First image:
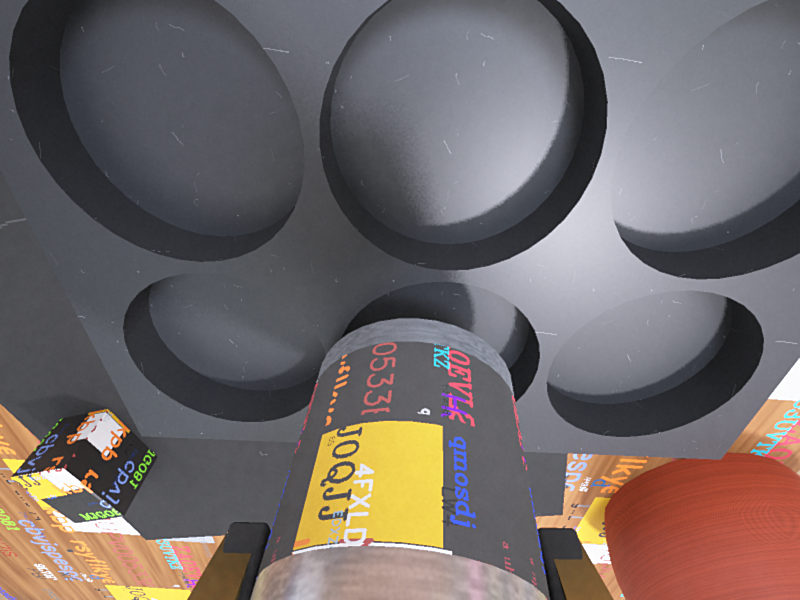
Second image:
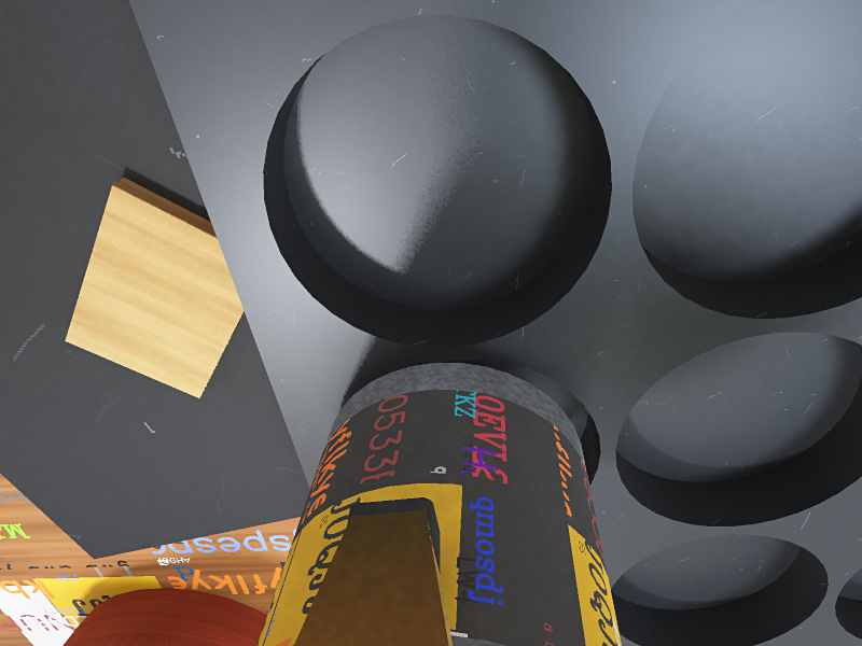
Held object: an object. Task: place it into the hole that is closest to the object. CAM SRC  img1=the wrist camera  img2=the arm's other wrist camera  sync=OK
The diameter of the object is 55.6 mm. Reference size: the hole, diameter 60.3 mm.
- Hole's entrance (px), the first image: (437, 365)
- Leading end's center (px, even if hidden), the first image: (414, 385)
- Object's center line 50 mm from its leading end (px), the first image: (402, 577)
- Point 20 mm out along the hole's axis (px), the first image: (440, 419)
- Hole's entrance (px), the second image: (470, 461)
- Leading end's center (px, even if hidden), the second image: (453, 459)
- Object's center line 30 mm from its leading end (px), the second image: (445, 581)
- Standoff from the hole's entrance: 0.005 m
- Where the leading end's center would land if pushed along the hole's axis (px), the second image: (453, 441)
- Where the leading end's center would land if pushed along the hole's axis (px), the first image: (414, 372)
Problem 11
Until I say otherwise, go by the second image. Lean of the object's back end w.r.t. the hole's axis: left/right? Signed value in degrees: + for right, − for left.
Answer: -3
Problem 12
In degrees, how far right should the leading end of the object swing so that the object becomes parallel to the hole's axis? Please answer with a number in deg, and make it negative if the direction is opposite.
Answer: -3
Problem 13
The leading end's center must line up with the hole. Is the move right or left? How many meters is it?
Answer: Right, 0.004 m
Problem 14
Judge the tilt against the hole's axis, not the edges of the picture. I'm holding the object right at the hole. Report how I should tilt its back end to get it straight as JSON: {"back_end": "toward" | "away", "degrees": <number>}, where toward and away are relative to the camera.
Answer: {"back_end": "away", "degrees": 2}
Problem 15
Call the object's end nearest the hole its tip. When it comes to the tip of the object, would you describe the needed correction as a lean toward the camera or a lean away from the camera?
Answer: Toward
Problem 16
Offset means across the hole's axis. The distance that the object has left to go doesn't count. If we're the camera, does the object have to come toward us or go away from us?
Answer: away from us
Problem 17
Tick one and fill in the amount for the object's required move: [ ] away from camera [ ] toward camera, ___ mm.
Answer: Away from camera, 7 mm
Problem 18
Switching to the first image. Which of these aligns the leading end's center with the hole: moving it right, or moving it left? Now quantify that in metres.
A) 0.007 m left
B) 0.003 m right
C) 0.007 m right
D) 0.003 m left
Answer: C
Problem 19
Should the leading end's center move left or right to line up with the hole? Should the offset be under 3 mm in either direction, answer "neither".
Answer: Right
